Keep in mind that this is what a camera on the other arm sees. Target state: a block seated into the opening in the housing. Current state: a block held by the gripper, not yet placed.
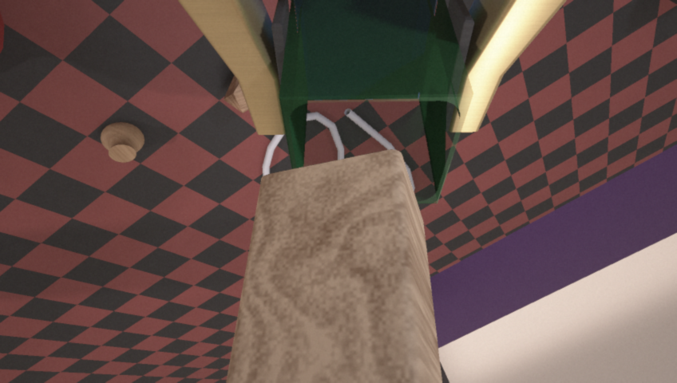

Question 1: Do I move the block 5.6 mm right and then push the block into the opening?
No. Twist the block 17.9 degrees clockwise, as seen from its rear end. Then make that move, and slide it straight in.
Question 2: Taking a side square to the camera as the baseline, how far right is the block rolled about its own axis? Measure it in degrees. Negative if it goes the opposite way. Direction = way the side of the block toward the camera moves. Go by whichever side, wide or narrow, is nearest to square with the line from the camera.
-18.1
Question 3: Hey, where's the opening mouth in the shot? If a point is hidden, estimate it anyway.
[371, 159]
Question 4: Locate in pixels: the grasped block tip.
[348, 201]
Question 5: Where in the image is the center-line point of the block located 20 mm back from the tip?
[347, 288]
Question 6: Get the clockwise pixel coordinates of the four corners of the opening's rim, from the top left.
[286, 103], [465, 100], [433, 201], [302, 203]
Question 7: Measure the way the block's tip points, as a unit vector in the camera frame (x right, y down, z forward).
[0.02, -0.81, 0.58]
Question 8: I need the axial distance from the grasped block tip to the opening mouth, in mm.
11.4
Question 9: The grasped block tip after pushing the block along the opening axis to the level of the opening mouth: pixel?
[347, 161]
